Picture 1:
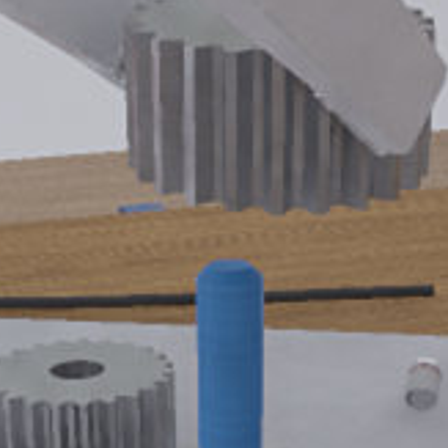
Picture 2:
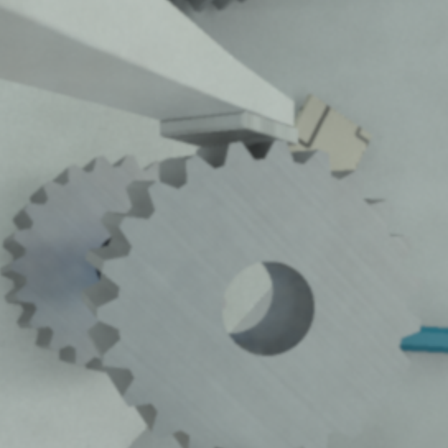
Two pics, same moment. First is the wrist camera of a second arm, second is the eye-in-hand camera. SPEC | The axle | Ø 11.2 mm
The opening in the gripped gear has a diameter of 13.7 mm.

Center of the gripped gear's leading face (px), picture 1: [278, 159]
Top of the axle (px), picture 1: [229, 264]
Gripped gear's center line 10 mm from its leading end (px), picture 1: [279, 99]
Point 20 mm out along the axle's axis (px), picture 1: [227, 144]
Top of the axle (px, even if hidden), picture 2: [177, 251]
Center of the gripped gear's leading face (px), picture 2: [232, 292]
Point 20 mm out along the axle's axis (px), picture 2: [210, 243]
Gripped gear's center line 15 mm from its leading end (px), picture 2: [254, 302]
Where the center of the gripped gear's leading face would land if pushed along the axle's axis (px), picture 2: [201, 295]
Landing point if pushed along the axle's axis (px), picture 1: [279, 269]

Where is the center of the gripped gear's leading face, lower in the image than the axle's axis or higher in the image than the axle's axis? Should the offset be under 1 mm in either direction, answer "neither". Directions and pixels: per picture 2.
Lower

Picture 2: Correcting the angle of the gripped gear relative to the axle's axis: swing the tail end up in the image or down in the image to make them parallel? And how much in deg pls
7° up

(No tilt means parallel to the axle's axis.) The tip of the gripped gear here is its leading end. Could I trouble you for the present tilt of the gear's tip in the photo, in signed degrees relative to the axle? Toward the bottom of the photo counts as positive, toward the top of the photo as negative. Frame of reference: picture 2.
-7°

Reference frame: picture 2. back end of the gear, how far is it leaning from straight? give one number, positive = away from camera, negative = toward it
-6°

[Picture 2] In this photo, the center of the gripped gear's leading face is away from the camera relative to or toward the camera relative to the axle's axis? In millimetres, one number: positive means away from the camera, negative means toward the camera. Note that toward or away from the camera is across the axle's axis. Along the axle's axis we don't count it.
3

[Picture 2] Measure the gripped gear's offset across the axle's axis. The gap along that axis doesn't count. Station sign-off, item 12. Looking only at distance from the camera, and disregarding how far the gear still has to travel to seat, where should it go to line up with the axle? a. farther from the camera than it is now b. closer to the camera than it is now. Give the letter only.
b

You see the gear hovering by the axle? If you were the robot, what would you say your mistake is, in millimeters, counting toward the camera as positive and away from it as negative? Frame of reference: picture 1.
+3 mm

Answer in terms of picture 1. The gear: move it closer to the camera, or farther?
Farther

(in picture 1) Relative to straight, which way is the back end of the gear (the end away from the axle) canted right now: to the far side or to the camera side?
Camera side

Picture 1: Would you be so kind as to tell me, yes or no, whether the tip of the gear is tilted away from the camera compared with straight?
Yes
